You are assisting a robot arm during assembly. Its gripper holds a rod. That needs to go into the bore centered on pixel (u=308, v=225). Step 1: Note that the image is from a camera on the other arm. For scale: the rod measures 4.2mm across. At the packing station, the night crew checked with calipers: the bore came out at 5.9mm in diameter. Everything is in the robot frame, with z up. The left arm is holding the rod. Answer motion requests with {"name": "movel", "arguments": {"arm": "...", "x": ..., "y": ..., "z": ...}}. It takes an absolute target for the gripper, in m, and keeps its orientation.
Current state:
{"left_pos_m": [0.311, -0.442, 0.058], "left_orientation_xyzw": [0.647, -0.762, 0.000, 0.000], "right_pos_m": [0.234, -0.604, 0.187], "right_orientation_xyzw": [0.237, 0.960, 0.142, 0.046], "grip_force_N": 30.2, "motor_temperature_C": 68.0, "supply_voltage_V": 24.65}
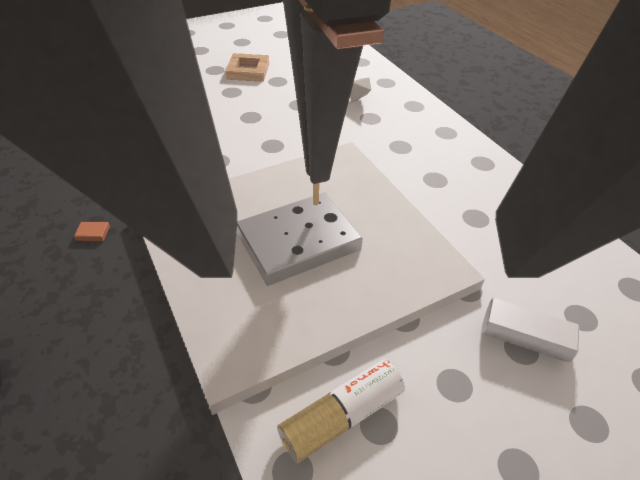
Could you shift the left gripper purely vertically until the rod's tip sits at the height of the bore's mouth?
{"name": "movel", "arguments": {"arm": "left", "x": 0.311, "y": -0.442, "z": 0.049}}

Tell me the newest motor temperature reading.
68.0 C
